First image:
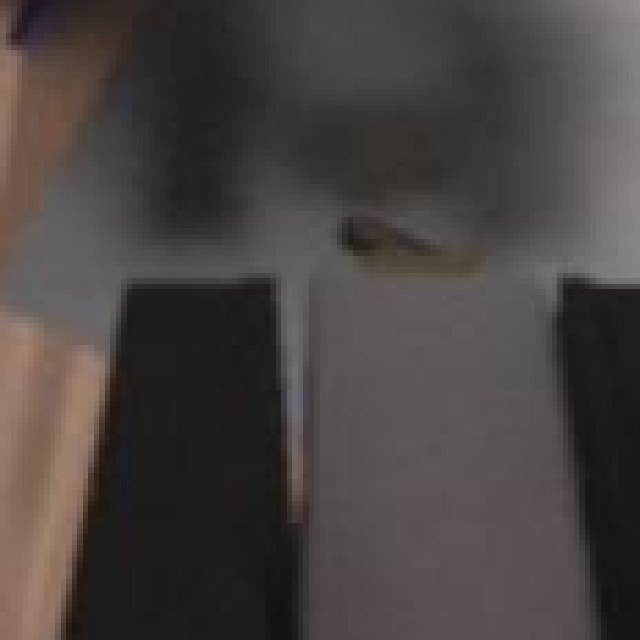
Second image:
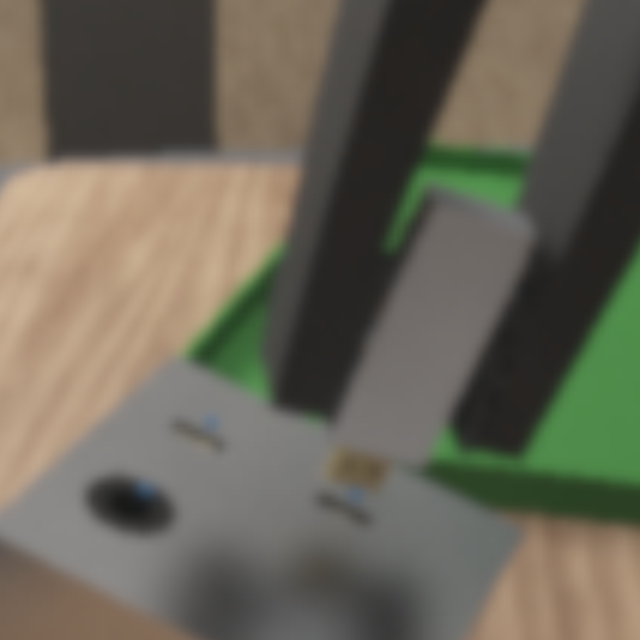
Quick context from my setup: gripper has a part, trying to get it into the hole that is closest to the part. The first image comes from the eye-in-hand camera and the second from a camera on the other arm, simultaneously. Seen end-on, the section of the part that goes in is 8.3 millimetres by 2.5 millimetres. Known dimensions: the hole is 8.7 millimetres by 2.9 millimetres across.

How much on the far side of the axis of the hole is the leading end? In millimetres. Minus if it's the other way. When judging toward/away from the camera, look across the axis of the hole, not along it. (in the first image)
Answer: -1.6

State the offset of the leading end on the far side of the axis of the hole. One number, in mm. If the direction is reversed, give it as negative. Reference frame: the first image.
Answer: -1.6
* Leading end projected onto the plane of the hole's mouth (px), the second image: (337, 516)
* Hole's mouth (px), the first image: (397, 252)

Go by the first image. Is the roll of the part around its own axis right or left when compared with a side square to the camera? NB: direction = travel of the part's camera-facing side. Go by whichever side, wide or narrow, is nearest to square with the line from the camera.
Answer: Right
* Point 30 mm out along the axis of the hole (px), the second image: (416, 329)
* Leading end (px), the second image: (350, 483)
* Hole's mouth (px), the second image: (343, 509)

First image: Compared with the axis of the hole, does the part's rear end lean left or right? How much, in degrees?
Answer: Left, 5.5°

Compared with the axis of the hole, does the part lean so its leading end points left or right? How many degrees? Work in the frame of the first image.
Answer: Right, 5.5°
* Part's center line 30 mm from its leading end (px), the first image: (439, 581)
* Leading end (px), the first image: (424, 268)
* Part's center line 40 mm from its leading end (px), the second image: (473, 225)

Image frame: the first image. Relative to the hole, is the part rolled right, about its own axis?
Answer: No

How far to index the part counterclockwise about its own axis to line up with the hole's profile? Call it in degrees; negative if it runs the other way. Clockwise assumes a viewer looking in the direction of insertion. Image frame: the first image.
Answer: -27.6

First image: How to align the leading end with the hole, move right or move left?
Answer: Left

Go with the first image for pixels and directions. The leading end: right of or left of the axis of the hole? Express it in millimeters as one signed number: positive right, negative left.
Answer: 1.5
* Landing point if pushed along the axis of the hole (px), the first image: (414, 226)
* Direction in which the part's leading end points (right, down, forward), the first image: [0.09, -0.33, 0.94]
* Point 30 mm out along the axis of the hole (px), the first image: (451, 508)

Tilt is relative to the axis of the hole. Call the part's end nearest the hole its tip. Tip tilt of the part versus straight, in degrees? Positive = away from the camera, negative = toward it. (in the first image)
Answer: -3.5°

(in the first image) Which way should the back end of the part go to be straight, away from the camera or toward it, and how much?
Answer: Toward the camera, 3.5 degrees.
